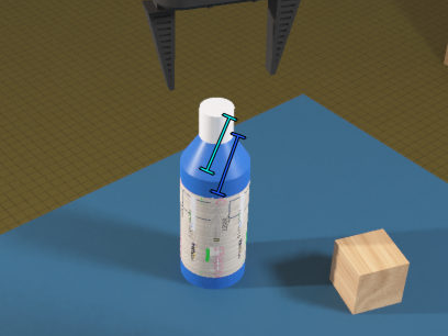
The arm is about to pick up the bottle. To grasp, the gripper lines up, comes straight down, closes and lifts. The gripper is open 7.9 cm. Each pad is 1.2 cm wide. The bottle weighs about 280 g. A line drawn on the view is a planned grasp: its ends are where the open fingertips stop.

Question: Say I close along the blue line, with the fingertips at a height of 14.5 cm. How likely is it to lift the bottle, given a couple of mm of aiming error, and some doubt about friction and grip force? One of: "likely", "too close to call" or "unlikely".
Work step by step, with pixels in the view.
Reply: Open fingertips: (217, 193) and (238, 135)
Way in: a finger hits the bottle at (231, 102).
Answer: unlikely
